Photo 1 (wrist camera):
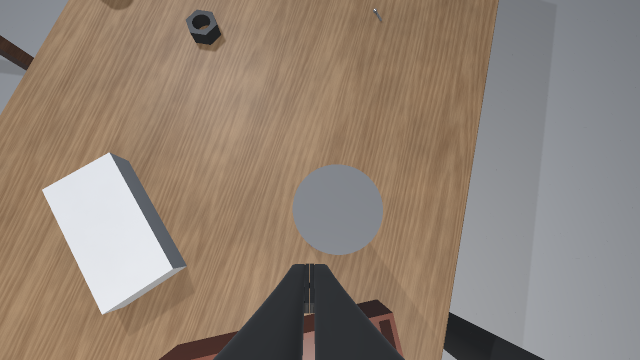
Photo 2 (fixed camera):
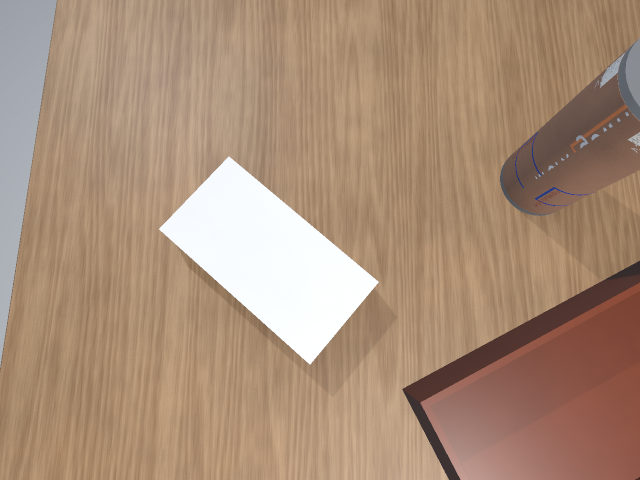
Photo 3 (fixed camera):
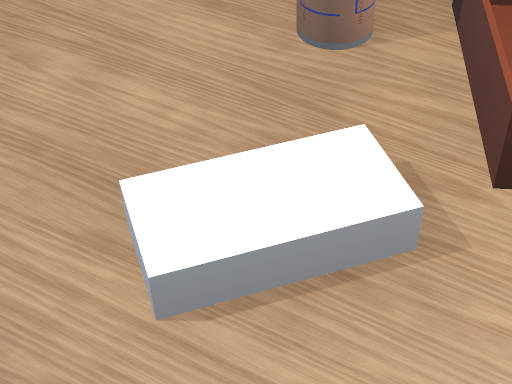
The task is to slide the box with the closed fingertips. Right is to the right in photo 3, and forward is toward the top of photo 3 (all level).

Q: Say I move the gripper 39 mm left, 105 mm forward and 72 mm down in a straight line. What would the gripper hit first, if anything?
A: The can
